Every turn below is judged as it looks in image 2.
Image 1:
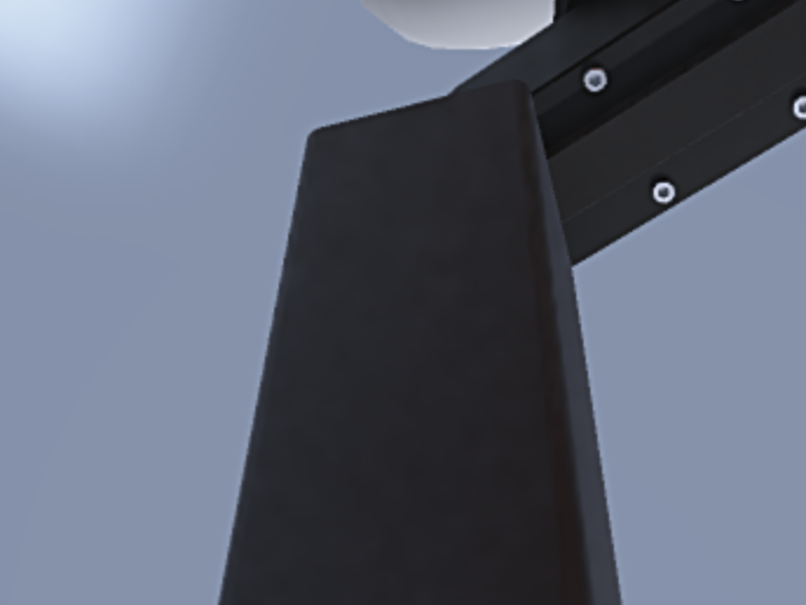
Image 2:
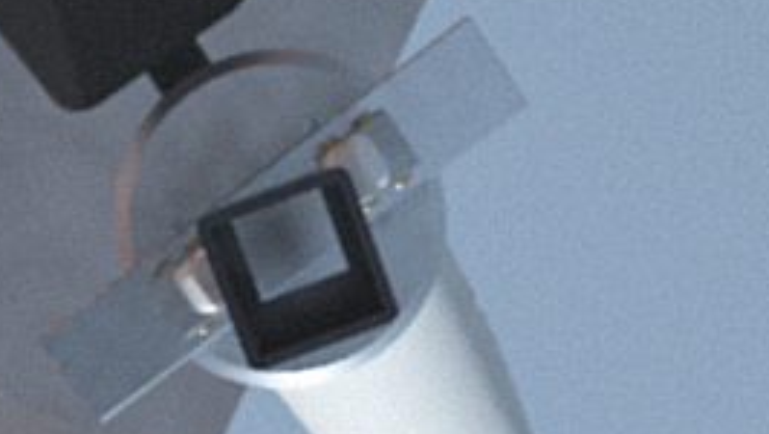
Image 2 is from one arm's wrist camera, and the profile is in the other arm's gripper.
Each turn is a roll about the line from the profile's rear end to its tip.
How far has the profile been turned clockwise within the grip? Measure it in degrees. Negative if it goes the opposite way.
16
